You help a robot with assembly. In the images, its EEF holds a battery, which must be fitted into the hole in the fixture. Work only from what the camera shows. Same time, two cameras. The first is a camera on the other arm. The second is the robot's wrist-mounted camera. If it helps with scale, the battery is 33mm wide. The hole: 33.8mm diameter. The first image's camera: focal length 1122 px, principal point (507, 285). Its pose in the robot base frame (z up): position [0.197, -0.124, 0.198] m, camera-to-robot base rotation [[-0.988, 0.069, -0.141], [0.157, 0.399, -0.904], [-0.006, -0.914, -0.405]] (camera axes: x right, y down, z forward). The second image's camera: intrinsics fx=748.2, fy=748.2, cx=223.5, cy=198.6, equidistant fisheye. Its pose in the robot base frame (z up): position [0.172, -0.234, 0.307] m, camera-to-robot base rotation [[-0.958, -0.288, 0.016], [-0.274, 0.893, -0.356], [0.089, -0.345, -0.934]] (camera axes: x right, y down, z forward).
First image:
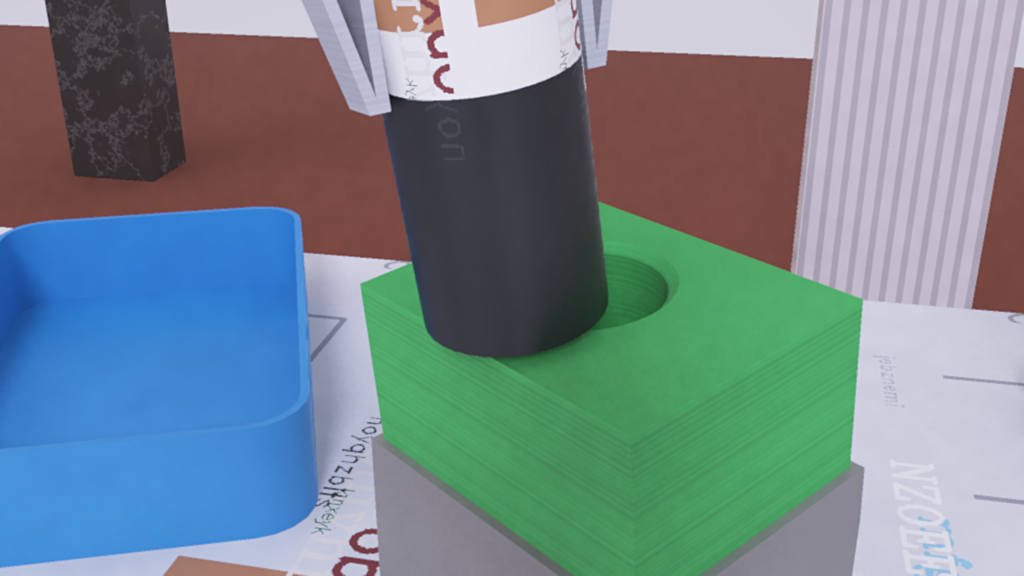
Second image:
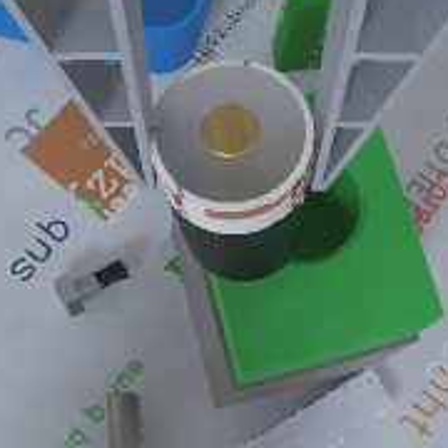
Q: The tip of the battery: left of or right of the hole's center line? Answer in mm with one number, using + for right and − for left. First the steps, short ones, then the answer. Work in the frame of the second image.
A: Tip at (243, 223), hole at (302, 200)
Gap along the axis ≈ 2.8 mm
Pushed straight in, it lands at (243, 226)
Its miss has a component of 52.2 px left
Scale that way ≈ 3.59 px/mm
Offset = 52.2 / 3.59 = 14.5 mm
So: -14.5
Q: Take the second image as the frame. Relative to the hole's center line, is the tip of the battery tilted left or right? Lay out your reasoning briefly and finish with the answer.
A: Tip at (243, 223)
50 mm back along its center line: (233, 152)
If it were straight, that would be at (249, 152)
The difference has a component of 15.7 px left
At about 4.76 px/mm, that's 15.7 / 4.76 = 3.3 mm
Its rear end leans asin(3.3 / 50) = 4° that way, so its tip points right
So: right
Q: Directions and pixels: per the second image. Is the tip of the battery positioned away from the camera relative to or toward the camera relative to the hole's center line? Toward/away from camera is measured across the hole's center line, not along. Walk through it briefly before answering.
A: The second image: tip at (243, 223), hole at (302, 200)
The first image: tip at (516, 308), hole at (578, 282)
Let g be the gap along the axis, d the offset away from the second image's camera, and s the offset to the right in the second image
s ≈ -14.5 mm
In the second image it looks -10.6 mm out along the axis: 0.34 g + 0.94 d + 0.1 s = -10.6
In the first image it looks -4.0 mm out along the axis: 0.89 g + 0.44 d + 0.12 s = -4.0
Solving: g = 2.8 mm, d = -10.7 mm
So: toward
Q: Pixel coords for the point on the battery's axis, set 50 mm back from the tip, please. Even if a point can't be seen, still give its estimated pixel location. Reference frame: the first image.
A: (473, 33)
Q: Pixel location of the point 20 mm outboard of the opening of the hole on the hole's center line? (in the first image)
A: (573, 184)
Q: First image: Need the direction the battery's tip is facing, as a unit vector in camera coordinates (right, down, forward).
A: [0.14, 0.87, 0.48]
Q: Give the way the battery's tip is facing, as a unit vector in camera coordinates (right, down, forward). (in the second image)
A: [0.07, 0.33, 0.94]
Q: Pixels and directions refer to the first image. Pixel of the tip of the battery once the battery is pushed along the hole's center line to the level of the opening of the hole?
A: (517, 322)
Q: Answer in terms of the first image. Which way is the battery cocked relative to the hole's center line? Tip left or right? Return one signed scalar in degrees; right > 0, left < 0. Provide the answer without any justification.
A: 4
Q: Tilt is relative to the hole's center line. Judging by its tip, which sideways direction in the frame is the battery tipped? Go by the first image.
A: Right
